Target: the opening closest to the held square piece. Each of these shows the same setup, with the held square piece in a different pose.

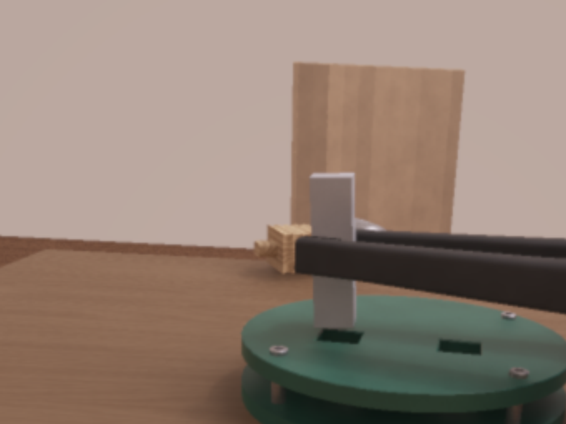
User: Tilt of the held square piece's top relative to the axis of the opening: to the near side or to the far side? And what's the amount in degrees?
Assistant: 0 deg
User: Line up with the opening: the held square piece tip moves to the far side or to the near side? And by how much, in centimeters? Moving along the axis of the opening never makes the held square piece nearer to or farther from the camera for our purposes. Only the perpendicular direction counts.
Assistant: 0.62 cm to the near side

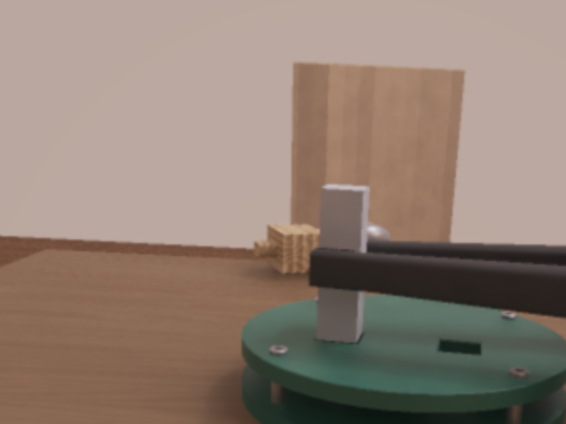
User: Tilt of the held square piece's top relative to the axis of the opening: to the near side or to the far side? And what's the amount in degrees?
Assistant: 0 deg
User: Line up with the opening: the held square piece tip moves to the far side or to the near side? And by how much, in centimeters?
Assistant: 0.00 cm

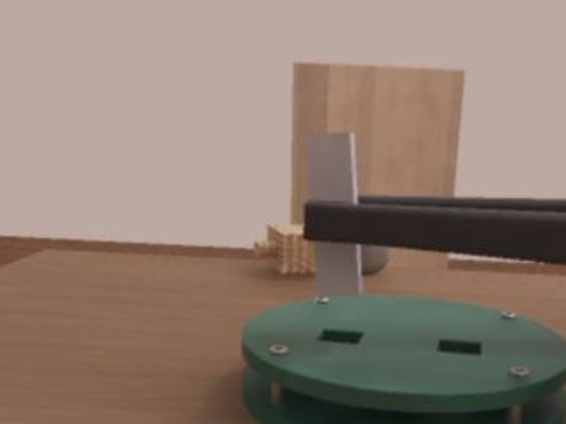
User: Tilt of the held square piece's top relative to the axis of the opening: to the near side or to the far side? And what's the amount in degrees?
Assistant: 5 deg to the far side
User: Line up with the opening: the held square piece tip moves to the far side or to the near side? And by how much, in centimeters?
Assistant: 0.76 cm to the far side

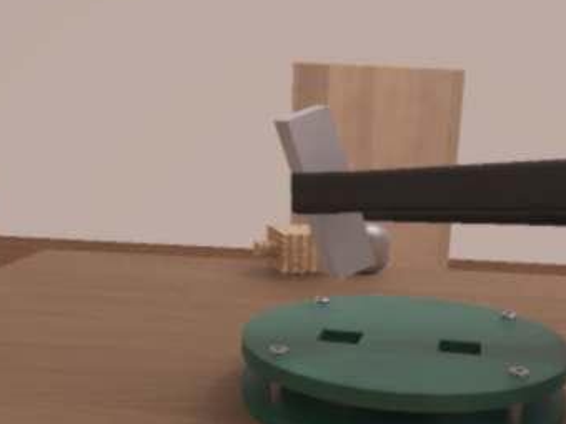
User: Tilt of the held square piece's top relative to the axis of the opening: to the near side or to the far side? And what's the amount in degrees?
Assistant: 7 deg to the near side
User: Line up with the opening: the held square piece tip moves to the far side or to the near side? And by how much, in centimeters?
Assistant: 0.73 cm to the far side

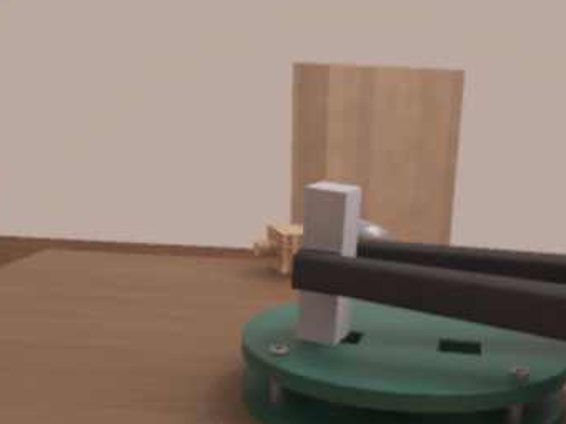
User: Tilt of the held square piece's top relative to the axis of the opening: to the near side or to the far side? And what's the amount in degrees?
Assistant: 4 deg to the near side
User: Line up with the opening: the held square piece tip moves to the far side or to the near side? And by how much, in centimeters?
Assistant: 0.35 cm to the far side
